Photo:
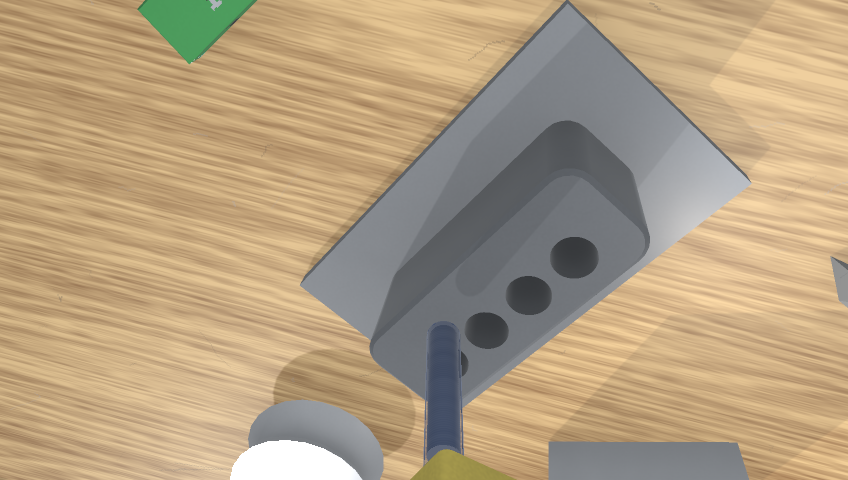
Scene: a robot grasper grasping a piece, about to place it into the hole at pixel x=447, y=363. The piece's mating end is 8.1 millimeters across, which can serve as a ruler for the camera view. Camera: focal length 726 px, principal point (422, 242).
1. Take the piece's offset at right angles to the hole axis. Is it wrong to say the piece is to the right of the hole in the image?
Yes
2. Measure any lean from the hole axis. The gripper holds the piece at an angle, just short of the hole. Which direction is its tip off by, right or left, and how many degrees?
Left, 8 degrees
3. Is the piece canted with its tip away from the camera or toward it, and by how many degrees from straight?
Tip toward the camera, 4°
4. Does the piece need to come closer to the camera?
No.
